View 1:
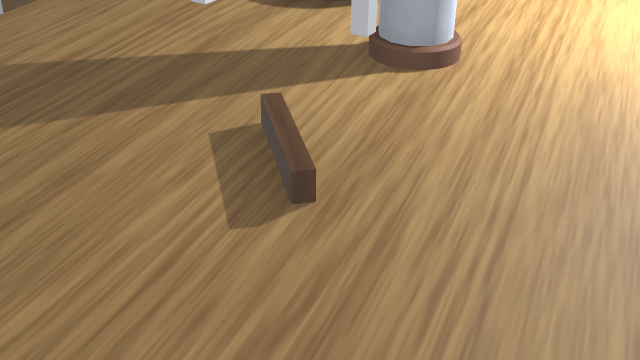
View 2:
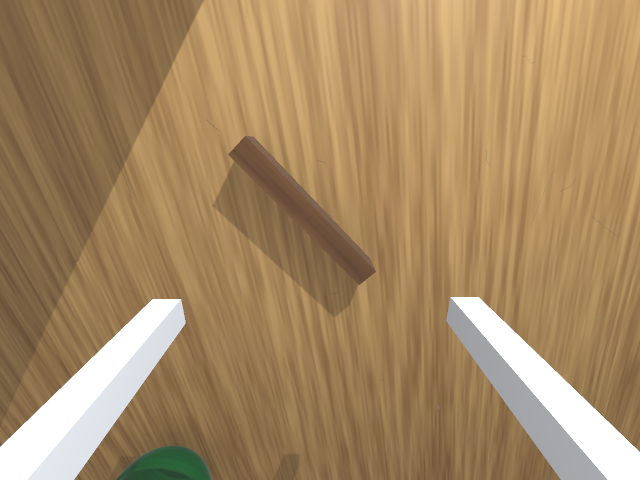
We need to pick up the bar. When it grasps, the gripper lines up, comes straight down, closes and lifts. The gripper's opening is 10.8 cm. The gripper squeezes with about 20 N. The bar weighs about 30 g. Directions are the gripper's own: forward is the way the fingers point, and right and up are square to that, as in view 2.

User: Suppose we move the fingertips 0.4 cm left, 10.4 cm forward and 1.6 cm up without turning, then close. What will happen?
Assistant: It's held firmly, and lifts cleanly.

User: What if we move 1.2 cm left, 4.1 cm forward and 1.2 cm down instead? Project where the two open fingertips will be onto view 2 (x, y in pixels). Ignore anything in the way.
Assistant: (197, 287) and (390, 285)

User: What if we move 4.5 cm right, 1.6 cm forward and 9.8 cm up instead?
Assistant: (288, 39) and (597, 41)

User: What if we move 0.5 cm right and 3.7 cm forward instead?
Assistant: (225, 270) and (427, 269)
